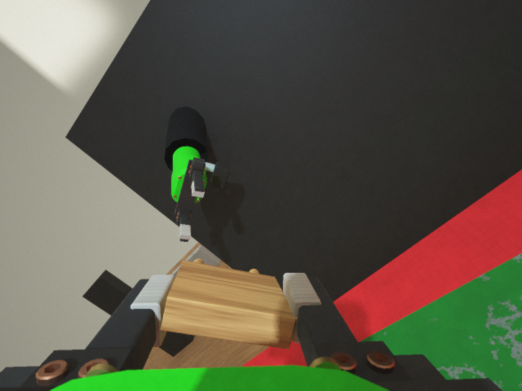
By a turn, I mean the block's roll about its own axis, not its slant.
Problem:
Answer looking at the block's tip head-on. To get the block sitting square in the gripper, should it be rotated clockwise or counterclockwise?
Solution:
clockwise
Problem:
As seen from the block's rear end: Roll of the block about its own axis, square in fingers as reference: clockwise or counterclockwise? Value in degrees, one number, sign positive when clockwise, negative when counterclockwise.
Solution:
+13
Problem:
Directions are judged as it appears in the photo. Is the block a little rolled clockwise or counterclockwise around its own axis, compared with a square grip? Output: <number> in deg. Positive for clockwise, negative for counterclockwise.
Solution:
+13
